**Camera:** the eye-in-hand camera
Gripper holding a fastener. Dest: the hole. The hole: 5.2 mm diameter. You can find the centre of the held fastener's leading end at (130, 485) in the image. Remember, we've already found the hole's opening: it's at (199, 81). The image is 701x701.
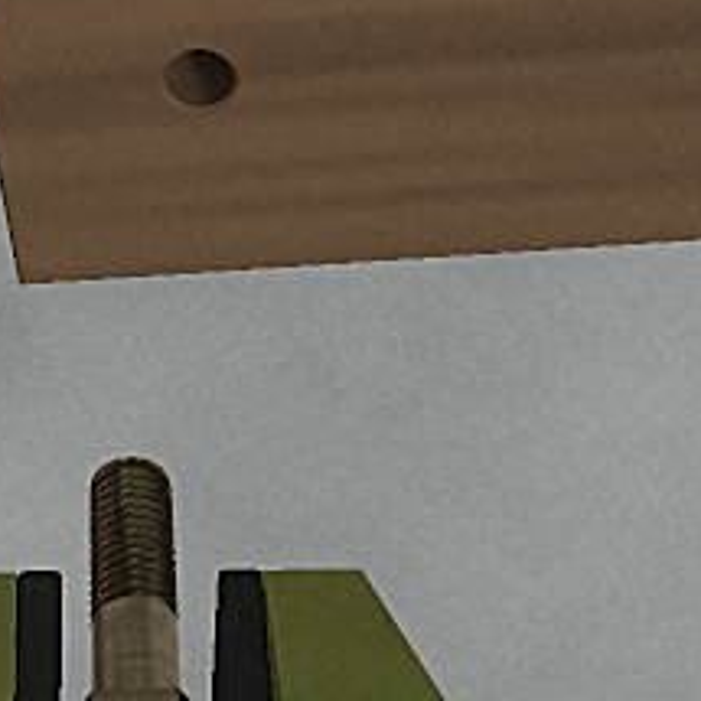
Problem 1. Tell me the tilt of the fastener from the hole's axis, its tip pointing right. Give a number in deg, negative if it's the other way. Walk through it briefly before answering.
Tip at (130, 485)
10 mm back along its center line: (134, 612)
If it were straight, that would be at (120, 613)
The difference has a component of 14.0 px right
At about 17.86 px/mm, that's 14.0 / 17.86 = 0.8 mm
Its back end leans asin(0.8 / 10) = 5° that way, so its tip points left
Answer: -5

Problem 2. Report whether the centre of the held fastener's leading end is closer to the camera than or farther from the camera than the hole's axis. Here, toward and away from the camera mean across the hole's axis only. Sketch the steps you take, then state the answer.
Tip at (130, 485), hole at (199, 81)
Gap along the axis ≈ 41.6 mm
Pushed straight in, it lands at (163, 86)
Its miss has a component of 7.0 px farther from the camera
Scale that way ≈ 10.99 px/mm
Offset = 7.0 / 10.99 = 0.6 mm
Answer: farther

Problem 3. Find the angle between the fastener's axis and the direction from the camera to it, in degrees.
44

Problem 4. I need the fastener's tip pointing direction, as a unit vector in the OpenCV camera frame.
[-0.04, -0.50, 0.86]

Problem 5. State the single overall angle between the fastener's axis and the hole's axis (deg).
5
